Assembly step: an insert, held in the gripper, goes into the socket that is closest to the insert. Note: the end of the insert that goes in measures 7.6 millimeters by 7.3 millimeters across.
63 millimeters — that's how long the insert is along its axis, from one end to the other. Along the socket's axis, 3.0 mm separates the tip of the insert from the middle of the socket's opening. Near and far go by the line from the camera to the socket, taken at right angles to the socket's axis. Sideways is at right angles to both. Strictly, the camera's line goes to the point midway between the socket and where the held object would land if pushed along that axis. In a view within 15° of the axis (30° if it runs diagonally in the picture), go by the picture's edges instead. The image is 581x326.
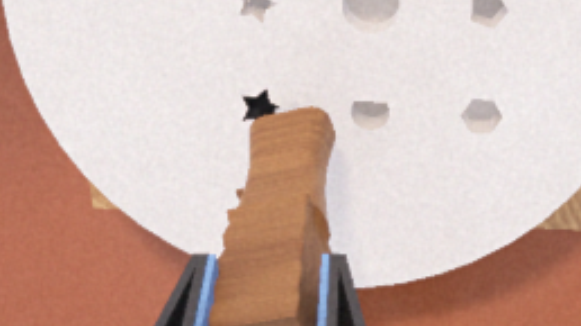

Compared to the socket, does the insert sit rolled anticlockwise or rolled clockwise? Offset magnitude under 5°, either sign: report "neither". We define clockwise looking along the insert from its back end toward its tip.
Anticlockwise
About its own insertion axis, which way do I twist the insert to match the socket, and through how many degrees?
Clockwise, through 15 degrees.
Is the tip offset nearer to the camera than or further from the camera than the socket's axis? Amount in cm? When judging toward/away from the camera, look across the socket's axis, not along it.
Nearer, 0.3 cm
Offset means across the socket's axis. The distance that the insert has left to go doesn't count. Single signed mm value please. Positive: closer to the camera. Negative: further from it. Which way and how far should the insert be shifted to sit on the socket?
-3
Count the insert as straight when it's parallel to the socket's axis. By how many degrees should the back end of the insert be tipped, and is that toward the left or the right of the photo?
9°, toward the left.
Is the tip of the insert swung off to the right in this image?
No.
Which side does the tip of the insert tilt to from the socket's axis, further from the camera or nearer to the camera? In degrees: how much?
Nearer, 8°
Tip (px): (294, 114)
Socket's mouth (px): (260, 108)
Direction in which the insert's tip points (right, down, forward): [-0.01, -0.63, 0.78]
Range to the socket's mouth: 17.7 cm
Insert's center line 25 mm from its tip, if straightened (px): (272, 168)
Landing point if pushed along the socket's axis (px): (297, 108)
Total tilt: 12°
